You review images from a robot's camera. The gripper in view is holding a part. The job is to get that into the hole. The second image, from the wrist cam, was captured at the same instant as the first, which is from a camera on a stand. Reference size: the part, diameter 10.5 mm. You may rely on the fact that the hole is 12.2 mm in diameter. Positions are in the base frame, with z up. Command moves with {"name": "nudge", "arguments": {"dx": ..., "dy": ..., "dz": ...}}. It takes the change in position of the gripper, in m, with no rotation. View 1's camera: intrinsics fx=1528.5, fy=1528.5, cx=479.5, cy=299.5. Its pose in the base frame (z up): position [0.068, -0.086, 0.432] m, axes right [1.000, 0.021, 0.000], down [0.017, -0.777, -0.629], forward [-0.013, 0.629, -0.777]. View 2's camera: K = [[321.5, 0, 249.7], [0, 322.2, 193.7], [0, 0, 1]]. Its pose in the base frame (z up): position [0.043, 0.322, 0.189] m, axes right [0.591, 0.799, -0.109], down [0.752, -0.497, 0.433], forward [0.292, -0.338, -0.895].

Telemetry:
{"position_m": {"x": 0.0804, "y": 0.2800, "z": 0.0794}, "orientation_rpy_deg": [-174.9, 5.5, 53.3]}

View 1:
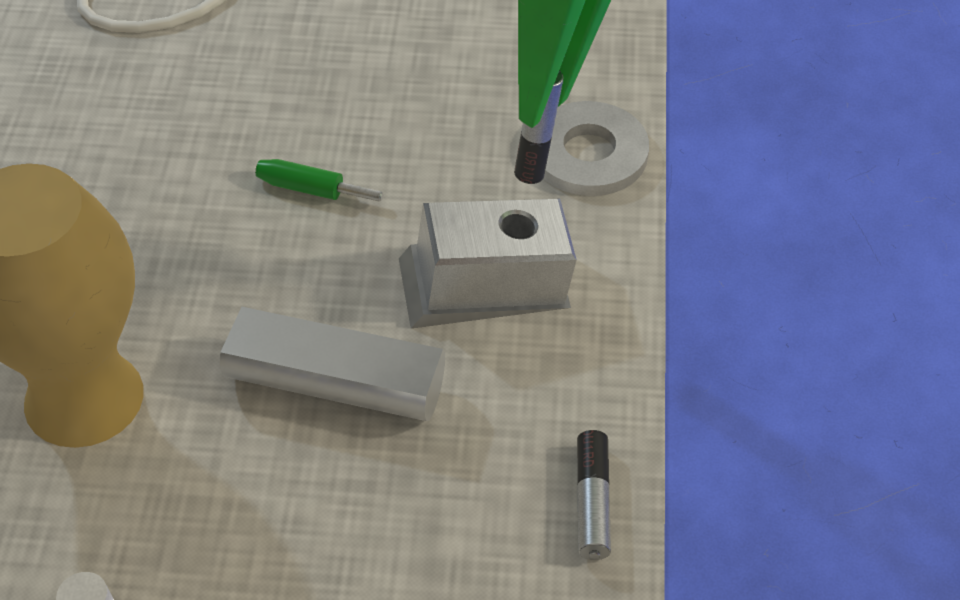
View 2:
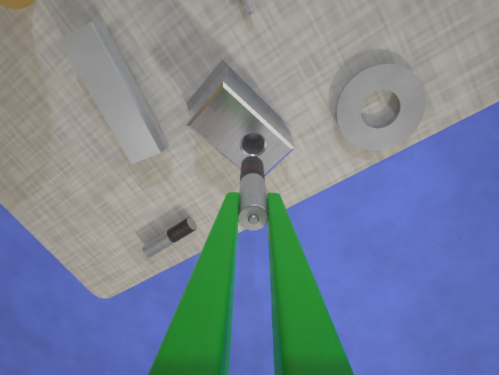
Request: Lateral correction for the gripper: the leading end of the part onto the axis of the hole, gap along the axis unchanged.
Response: {"name": "nudge", "arguments": {"dx": 0.0001, "dy": 0.0003, "dz": 0.0000}}
